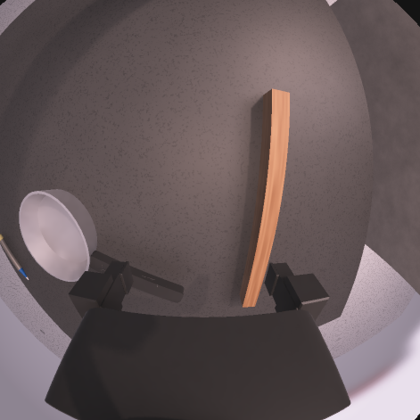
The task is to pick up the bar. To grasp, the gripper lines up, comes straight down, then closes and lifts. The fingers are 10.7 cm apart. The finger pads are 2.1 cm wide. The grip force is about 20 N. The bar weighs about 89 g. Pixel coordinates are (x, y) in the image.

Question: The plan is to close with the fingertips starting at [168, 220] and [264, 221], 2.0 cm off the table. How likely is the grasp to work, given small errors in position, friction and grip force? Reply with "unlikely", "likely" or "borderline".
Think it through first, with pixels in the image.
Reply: Way in: a finger hits the bar at [269, 215].
Answer: unlikely
